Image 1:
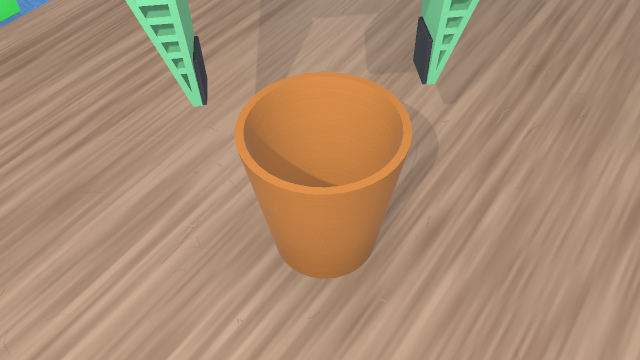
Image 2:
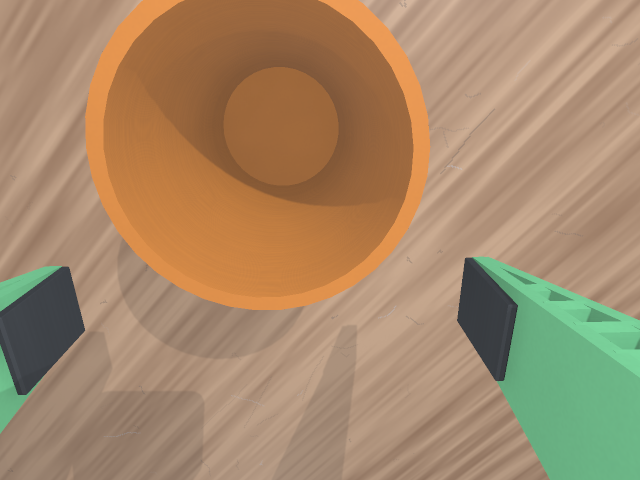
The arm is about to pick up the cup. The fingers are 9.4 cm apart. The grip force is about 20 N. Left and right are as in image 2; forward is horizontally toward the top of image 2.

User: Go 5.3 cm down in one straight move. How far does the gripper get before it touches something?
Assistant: All the way
